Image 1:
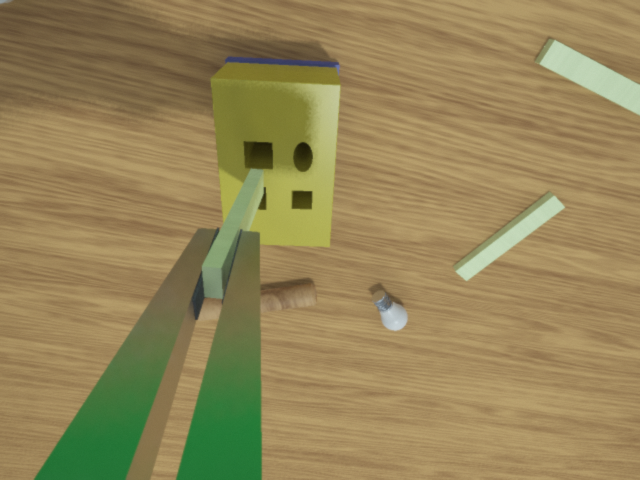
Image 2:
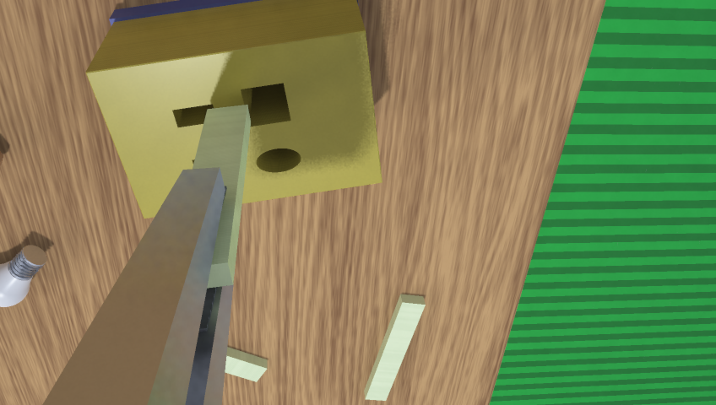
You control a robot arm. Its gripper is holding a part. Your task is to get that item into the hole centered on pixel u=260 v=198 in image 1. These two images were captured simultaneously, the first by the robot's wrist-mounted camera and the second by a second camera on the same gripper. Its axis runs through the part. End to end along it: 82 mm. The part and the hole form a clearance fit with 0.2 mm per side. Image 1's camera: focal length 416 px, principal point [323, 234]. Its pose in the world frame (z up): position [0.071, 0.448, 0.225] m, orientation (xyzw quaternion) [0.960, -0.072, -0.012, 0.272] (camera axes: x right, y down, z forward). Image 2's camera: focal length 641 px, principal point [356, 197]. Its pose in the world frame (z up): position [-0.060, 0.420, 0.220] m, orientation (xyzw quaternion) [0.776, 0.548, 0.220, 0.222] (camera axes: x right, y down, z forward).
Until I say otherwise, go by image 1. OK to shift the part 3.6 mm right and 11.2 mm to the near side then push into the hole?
No. That move goes the wrong way. Swing the part's tail end 3° right, pivoting on its tip. Turn it 2° counterclockwise, as seen from its tail end. Move the part 3.6 mm right and 11.2 mm to the far side. Then slide it straight in.
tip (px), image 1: [257, 181]
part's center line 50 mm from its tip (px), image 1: [234, 233]
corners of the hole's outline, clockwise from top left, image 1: [253, 186], [266, 187], [266, 210], [254, 209]
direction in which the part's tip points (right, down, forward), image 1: [0.05, -0.52, 0.85]
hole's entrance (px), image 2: [195, 116]
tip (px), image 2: [229, 115]
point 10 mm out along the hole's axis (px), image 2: [191, 131]
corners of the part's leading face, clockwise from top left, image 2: [207, 109], [247, 104], [250, 122], [211, 126]
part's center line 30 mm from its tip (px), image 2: [221, 160]
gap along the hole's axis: 4.3 mm
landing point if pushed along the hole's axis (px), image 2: [230, 109]
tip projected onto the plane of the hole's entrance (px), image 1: [258, 177]
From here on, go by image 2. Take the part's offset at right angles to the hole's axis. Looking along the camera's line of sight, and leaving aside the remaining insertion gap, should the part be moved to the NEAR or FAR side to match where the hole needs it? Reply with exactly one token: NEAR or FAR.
FAR
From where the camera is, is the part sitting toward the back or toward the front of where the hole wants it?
front
